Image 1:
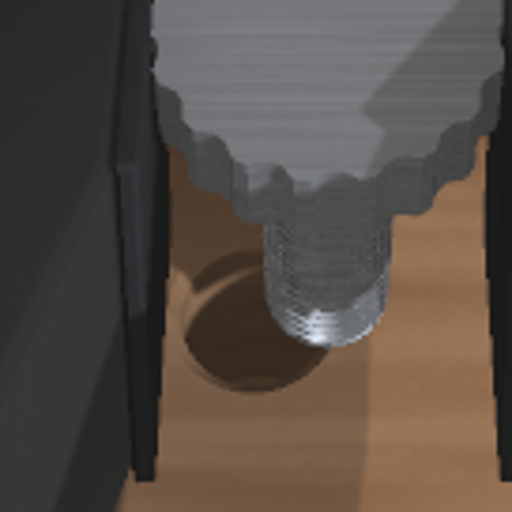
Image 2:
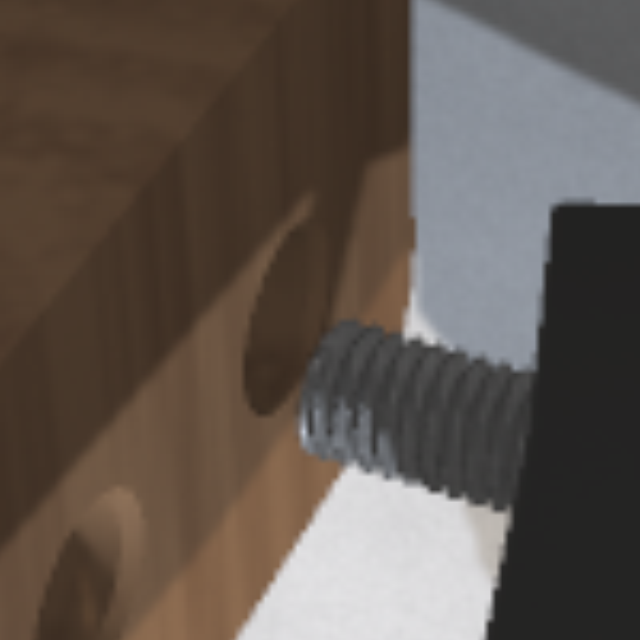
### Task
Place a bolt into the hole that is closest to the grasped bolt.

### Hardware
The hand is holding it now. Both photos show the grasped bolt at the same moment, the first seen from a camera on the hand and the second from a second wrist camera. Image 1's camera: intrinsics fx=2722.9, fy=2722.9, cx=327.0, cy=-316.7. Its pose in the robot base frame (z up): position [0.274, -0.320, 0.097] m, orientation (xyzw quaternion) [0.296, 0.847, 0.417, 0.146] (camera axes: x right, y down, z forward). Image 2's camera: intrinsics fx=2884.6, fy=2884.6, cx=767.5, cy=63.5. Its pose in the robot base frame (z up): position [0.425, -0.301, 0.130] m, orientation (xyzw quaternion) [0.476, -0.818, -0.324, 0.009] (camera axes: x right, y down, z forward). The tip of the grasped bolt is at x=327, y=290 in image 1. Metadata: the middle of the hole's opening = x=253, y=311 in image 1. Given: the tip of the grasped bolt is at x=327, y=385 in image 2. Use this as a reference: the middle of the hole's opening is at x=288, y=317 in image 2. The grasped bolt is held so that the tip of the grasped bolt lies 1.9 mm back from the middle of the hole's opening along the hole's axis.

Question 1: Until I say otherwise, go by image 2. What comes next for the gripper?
Move the bolt 0.30 cm up in the image and 0.37 cm towards the camera. Then guide it straight in.
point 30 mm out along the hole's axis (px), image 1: x=241, y=79
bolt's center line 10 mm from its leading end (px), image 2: x=495, y=434
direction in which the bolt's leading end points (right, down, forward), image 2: [-0.94, -0.24, 0.24]
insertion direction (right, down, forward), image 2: [-0.95, -0.22, 0.21]
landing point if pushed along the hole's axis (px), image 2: x=295, y=377
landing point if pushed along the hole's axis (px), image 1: x=327, y=303

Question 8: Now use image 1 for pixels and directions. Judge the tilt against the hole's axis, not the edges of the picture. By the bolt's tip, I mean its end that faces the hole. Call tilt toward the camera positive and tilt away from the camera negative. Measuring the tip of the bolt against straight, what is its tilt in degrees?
-2°
